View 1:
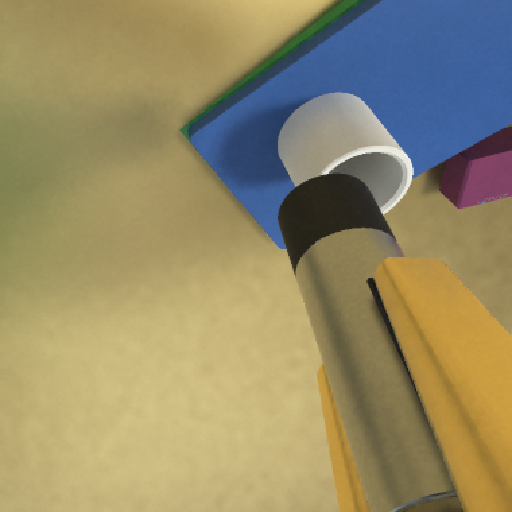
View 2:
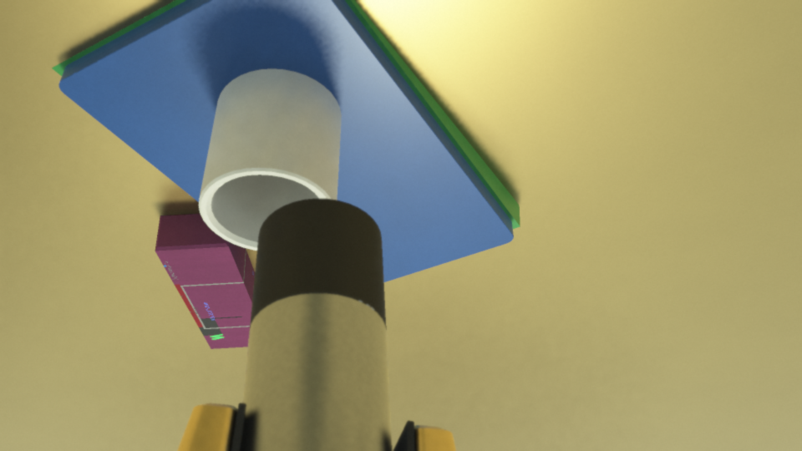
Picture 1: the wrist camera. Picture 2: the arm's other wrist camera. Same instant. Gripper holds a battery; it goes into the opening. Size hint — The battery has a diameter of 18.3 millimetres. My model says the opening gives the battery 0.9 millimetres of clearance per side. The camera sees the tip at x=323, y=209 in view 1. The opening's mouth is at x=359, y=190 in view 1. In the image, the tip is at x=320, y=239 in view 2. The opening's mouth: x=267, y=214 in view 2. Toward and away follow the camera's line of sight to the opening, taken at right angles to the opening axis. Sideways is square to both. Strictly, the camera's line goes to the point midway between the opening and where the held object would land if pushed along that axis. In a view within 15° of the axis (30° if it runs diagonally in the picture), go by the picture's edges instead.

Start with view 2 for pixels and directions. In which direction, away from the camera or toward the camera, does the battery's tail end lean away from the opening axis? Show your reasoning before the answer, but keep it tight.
If it were straight, the battery would be seen about 54° from end-on
It's seen about 48° from end-on
Its tail end leans 54 - 48 = 6° toward the camera, so its tip points away from the camera
=> Toward
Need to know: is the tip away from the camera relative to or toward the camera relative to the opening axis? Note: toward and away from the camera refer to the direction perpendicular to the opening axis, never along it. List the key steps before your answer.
View 2: tip at x=320, y=239, opening at x=267, y=214
View 1: tip at x=323, y=209, opening at x=359, y=190
Let g be the gap along the axis, d the offset away from view 2's camera, and s the offset to the right in view 2
s ≈ 8.8 mm
In view 2 it looks 2.8 mm out along the axis: 0.8 g + 0.61 d - 0.02 s = 2.8
In view 1 it looks -7.6 mm across the axis (right is positive): 0.77 d + 0.64 s = -7.6
Solving: g = 16.8 mm, d = -17.2 mm
=> Toward
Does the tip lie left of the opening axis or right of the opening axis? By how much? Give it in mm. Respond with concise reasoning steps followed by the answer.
Tip at x=320, y=239, opening at x=267, y=214
Gap along the axis ≈ 16.9 mm
Pushed straight in, it lands at x=326, y=155
Its miss has a component of 52.3 px right
Scale that way ≈ 5.94 px/mm
Offset = 52.3 / 5.94 = 8.8 mm
=> Right, 8.8 mm
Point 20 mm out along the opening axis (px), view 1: x=396, y=247
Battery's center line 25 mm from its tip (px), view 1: x=360, y=296
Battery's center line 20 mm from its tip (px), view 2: x=318, y=352
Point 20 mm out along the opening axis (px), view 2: x=256, y=311
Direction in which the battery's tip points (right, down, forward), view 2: [-0.05, -0.73, 0.68]
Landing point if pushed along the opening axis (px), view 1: x=297, y=163
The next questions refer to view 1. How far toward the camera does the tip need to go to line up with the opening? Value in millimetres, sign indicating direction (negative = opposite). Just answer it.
-17.5
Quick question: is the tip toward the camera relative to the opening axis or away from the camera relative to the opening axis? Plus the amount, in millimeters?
Toward, 17.5 mm
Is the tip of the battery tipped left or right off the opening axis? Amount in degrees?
Right, 4°
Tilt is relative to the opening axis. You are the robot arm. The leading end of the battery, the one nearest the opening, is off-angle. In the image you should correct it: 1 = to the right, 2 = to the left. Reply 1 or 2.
2
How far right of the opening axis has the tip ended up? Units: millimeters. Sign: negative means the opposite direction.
-8.2
